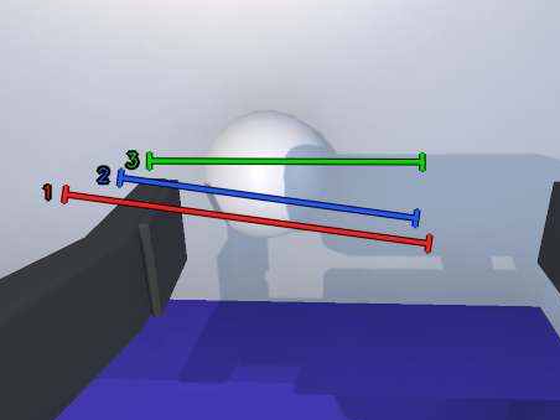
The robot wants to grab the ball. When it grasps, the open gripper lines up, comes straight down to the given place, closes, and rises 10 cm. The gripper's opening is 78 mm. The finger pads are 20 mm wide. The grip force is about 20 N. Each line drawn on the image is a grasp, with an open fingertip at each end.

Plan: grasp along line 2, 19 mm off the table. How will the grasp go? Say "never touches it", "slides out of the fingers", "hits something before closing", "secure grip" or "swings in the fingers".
secure grip
